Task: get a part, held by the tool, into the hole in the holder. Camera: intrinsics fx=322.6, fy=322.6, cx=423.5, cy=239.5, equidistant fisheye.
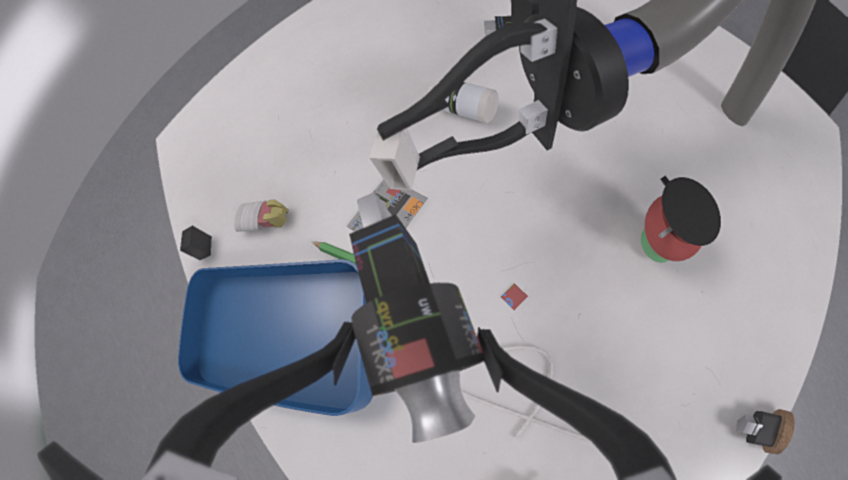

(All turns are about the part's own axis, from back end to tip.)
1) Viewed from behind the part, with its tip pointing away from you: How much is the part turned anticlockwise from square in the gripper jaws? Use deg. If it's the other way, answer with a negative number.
18
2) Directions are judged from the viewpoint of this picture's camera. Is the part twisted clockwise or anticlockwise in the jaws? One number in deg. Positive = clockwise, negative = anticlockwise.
-18
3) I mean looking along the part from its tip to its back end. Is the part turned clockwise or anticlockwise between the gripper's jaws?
clockwise
